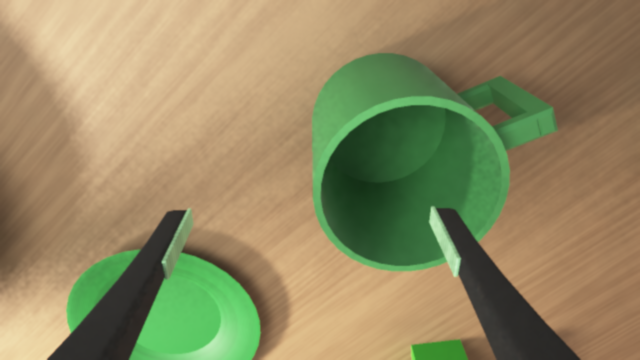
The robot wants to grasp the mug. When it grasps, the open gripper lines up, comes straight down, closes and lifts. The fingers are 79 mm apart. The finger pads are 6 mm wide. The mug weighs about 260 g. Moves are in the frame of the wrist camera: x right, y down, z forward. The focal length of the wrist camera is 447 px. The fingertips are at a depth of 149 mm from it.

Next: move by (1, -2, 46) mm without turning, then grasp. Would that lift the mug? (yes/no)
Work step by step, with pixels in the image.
Open fingertips: (225, 202) and (406, 200)
Their height above the table: 98 mm
Way in: clear.
Between the pads: nothing. They close 3 mm short of it.
Answer: no
